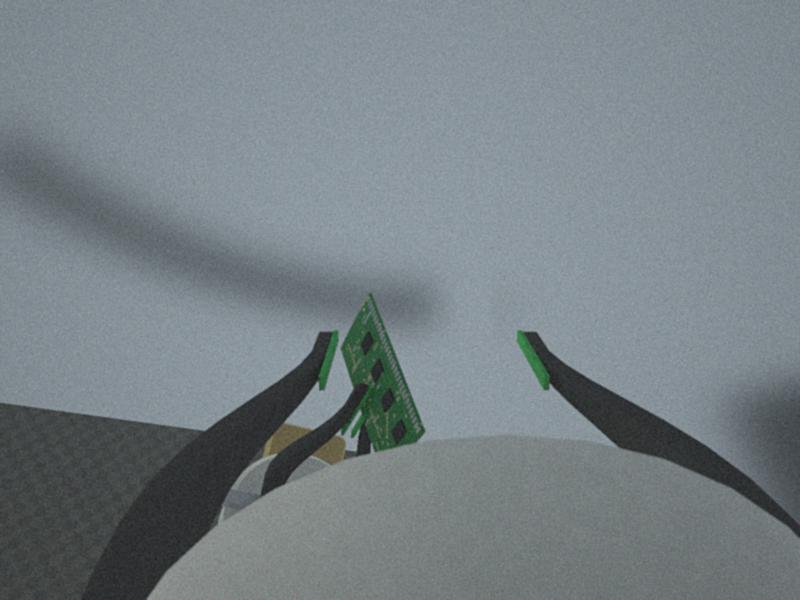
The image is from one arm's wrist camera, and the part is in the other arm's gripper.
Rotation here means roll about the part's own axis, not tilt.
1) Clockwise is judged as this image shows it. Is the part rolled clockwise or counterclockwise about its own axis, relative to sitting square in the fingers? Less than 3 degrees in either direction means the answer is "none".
Counterclockwise

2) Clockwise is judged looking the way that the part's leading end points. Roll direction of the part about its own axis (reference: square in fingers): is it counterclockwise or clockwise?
Clockwise
